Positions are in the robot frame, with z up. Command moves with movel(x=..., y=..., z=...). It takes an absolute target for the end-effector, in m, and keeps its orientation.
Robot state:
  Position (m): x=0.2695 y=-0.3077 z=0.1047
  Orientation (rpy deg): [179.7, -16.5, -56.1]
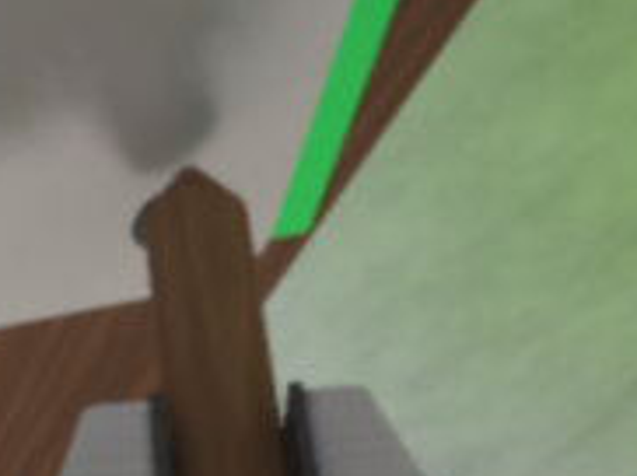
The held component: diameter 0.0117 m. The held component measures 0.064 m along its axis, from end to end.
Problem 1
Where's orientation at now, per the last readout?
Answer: [179.7, -16.5, -56.1]

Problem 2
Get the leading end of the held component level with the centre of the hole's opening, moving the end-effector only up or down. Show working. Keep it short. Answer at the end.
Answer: Now at x=0.2695 y=-0.3077 z=0.1047
Move by x=0.0000 y=0.0000 z=-0.0020
x: 0.2695 + 0.0000 = 0.2695
y: -0.3077 + 0.0000 = -0.3077
z: 0.1047 - 0.0020 = 0.1027
So: movel(x=0.2695, y=-0.3077, z=0.1027)
